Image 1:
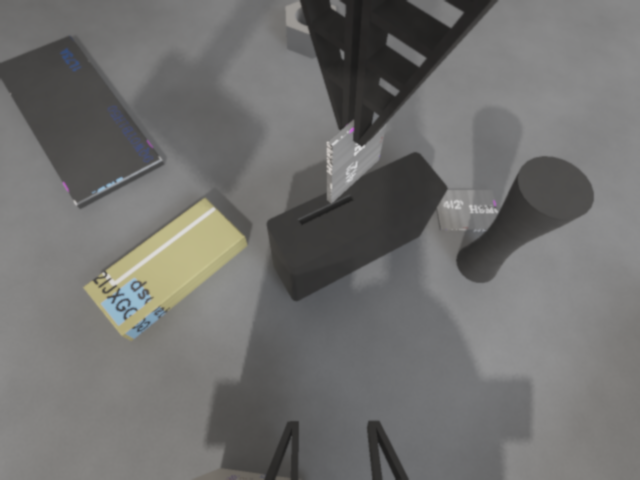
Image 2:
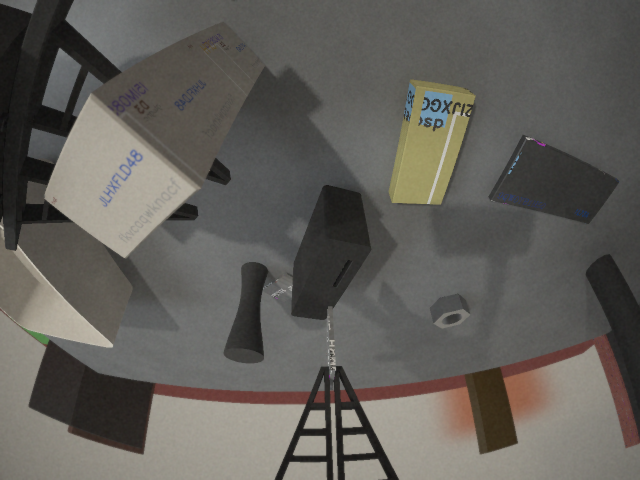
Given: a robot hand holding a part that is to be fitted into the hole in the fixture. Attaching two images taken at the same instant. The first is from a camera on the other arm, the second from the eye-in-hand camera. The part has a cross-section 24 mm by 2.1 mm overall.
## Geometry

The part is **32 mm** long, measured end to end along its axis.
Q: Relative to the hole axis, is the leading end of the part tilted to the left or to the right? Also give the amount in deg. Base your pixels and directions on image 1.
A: 3 degrees right
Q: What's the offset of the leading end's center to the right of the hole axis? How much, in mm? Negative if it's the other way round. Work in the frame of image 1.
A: 8
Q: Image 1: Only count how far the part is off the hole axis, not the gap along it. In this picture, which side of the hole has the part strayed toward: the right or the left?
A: It has strayed toward the right.
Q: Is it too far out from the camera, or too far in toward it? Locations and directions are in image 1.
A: Too far in toward the camera, 2 mm.
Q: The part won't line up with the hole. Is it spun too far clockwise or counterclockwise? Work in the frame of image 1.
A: It's spun 16° too far counterclockwise.
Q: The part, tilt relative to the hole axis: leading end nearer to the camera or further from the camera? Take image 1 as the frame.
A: further
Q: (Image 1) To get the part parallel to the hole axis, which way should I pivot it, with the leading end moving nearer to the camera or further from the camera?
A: nearer
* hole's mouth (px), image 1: (326, 209)
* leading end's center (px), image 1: (353, 179)
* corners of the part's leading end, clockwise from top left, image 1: (326, 199), (374, 156), (378, 160), (331, 203)
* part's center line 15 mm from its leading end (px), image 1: (356, 154)
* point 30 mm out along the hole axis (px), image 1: (331, 164)
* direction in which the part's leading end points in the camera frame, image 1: [0.02, 0.37, 0.93]
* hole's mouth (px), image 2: (341, 274)
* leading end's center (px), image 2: (329, 320)
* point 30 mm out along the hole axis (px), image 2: (345, 325)
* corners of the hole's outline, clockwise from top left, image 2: (348, 260), (352, 261), (336, 287), (332, 287)
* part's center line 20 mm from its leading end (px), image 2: (330, 356)
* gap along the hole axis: 25 mm
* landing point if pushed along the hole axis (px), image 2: (327, 278)
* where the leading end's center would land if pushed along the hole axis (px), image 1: (346, 216)
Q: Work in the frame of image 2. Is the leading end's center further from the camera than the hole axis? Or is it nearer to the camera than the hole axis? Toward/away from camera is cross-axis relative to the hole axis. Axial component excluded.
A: further
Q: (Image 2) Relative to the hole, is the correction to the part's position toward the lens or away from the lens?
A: Toward the lens
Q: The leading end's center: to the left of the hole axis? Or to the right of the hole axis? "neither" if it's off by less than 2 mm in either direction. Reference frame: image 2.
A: left
